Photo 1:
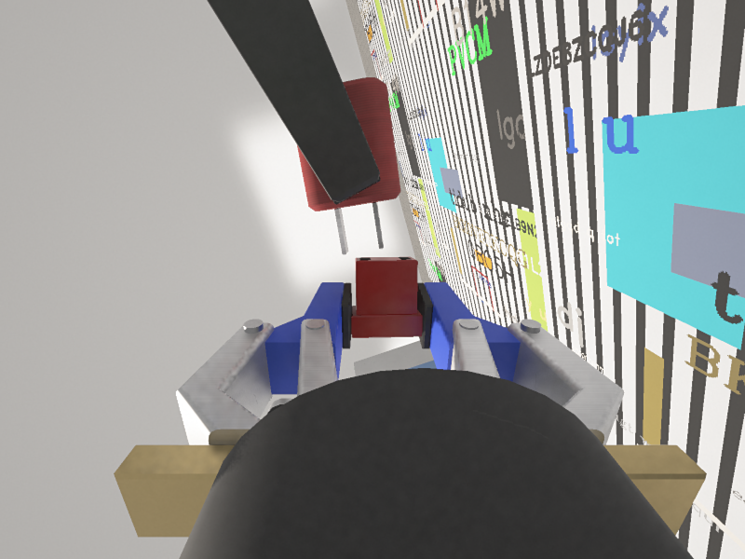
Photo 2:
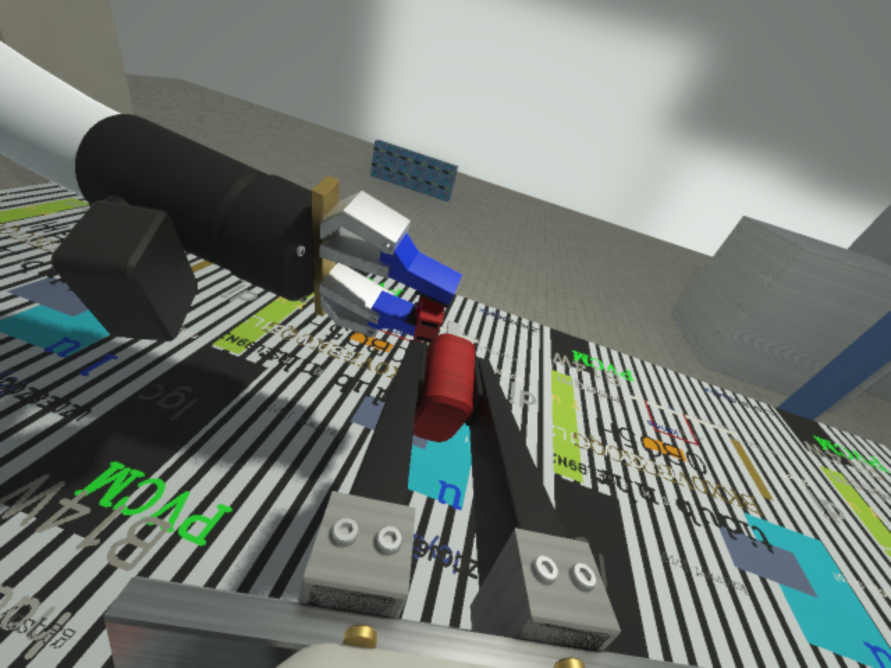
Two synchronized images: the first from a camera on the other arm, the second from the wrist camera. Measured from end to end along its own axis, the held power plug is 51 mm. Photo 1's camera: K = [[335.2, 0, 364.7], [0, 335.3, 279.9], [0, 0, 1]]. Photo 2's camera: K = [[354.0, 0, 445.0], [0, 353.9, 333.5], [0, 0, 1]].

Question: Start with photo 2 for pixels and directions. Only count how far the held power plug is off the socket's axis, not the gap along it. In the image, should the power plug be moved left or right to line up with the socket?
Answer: Left
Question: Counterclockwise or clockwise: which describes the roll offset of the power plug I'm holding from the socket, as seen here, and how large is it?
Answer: Clockwise, 7°.
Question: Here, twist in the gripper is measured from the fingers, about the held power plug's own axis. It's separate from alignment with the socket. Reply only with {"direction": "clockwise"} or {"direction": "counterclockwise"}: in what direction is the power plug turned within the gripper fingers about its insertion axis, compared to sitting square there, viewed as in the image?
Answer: {"direction": "clockwise"}
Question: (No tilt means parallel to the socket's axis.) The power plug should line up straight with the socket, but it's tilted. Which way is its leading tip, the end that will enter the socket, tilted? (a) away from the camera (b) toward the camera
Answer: a
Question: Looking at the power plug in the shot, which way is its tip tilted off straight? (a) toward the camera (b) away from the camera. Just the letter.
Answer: b
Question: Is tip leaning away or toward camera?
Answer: away
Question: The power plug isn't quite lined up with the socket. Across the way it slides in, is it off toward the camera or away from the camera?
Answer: toward
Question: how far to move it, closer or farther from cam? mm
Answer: farther, 5 mm
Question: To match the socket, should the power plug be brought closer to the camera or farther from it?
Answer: Farther
